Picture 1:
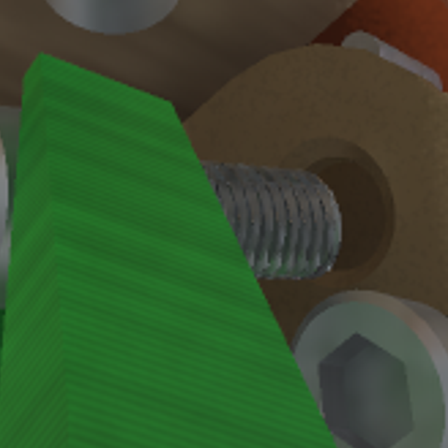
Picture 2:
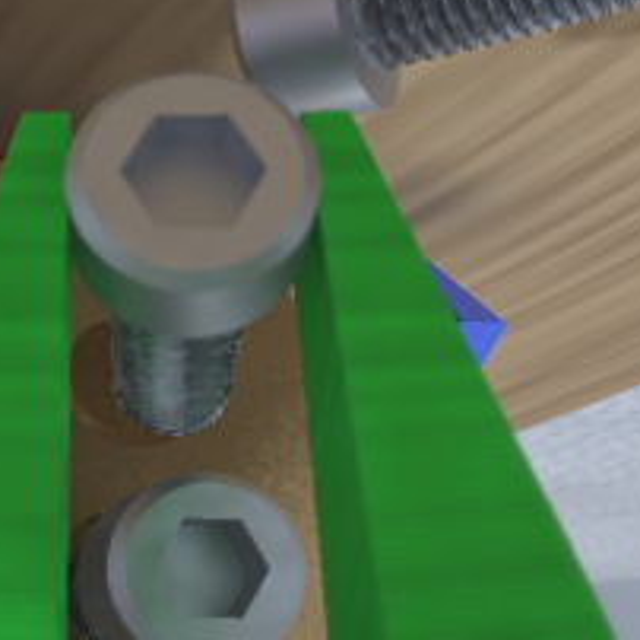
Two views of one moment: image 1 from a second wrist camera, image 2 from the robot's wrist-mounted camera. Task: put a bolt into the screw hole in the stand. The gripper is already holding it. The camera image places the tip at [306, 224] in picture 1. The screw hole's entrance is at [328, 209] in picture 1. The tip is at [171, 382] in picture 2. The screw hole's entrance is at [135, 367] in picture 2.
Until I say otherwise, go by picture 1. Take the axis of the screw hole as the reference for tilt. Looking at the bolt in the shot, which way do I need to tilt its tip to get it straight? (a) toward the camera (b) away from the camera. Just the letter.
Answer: b
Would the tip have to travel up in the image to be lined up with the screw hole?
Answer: yes
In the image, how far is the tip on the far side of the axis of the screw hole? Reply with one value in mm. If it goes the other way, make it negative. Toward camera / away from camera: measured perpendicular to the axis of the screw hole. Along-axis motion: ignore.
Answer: -2.5
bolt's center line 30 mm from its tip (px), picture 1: [55, 207]
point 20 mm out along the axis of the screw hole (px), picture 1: [230, 177]
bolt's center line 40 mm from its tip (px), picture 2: [193, 174]
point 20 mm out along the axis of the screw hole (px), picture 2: [218, 313]
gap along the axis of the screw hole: 8.9 mm
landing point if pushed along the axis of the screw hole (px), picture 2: [136, 402]
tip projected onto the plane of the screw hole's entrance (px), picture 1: [347, 236]
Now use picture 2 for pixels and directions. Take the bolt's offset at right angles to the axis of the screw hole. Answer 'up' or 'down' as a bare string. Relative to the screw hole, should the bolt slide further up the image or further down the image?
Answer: up
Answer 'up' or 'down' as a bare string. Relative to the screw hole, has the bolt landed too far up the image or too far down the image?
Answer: down
